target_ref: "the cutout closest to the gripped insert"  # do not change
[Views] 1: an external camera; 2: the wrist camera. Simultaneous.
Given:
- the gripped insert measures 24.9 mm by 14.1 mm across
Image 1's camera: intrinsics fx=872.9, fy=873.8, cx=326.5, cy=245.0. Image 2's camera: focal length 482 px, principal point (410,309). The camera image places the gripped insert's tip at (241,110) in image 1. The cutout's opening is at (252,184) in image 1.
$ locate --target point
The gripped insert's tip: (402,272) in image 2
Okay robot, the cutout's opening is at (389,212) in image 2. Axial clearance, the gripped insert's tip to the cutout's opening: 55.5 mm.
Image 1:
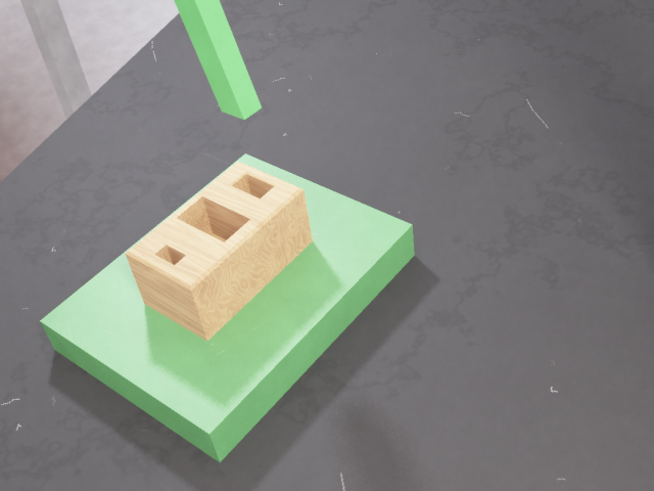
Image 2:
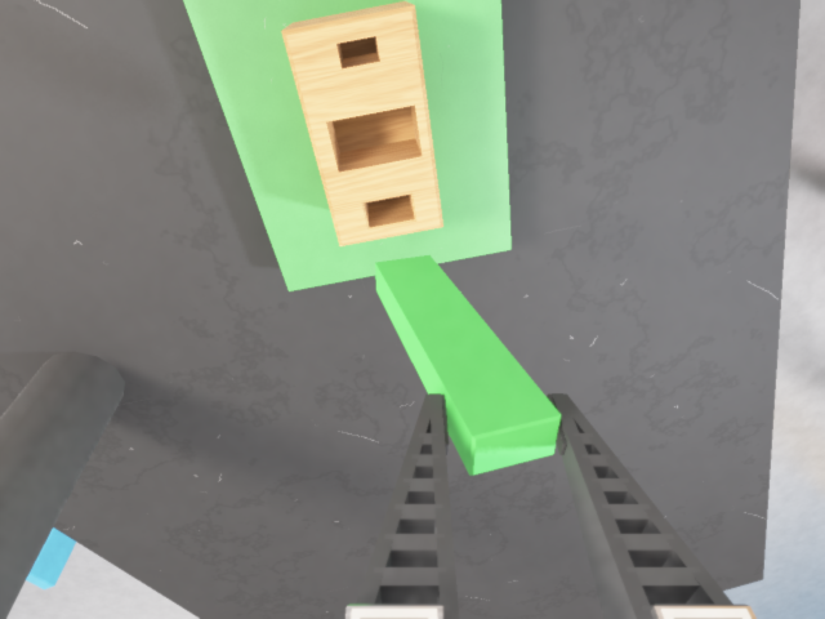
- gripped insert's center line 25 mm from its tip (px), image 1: (227,75)
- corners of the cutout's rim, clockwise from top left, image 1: (231,184), (246,172), (274,185), (259,197)
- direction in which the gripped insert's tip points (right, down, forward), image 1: [0.29, 0.75, 0.59]
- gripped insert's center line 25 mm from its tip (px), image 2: (419,298)
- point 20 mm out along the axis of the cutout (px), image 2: (392,227)
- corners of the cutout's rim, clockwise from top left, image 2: (363,203), (410,194), (415,220), (369,228)
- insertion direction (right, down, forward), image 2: [-0.10, -0.56, 0.82]
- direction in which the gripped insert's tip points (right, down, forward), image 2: [-0.29, -0.48, 0.83]
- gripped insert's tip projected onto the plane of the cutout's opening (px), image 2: (394,221)
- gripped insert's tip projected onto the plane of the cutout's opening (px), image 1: (256,179)

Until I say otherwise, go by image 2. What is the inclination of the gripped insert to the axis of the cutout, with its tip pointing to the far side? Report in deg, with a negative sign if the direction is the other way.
3

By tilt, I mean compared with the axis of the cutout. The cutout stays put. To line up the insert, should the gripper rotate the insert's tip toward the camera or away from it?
Rotate the tip 3° toward the camera.

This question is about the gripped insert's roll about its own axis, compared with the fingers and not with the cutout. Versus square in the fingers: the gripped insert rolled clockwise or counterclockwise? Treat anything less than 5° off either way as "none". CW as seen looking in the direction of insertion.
none

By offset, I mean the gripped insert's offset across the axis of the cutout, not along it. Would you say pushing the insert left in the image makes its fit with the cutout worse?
No

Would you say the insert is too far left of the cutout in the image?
No

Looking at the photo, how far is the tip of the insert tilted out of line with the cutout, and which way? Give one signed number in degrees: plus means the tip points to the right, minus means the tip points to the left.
-11°

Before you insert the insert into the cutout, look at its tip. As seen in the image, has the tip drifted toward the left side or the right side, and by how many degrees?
The left side, 11 degrees

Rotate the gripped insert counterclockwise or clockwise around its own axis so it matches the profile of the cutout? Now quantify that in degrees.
9° counterclockwise

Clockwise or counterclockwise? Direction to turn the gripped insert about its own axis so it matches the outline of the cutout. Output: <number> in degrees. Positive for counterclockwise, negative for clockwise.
9

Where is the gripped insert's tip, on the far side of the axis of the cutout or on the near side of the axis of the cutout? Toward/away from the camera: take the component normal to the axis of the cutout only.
far side
